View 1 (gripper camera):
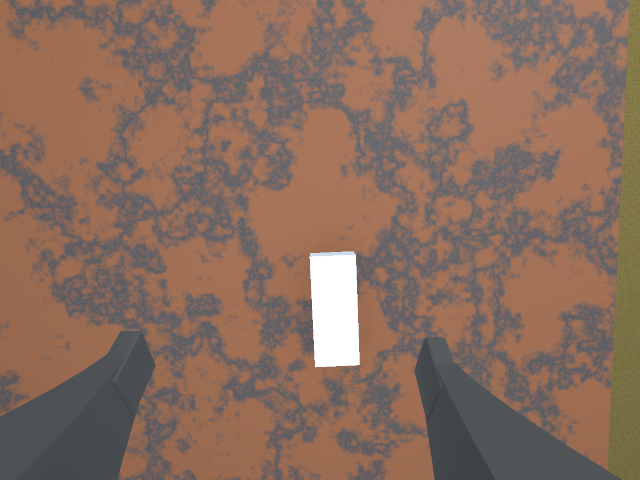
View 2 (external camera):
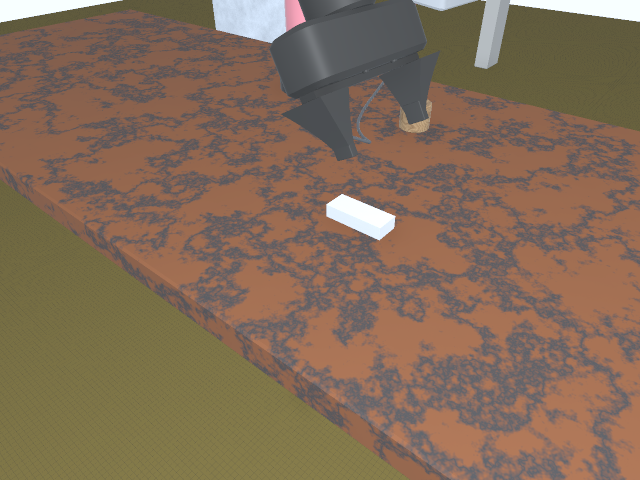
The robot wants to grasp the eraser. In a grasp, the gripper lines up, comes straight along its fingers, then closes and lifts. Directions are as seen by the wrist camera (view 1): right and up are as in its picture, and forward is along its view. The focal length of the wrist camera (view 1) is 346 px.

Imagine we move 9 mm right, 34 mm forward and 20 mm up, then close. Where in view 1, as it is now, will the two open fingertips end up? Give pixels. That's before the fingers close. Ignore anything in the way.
(212, 274) and (417, 279)

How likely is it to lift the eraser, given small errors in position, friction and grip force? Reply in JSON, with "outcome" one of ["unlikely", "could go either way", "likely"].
{"outcome": "unlikely"}
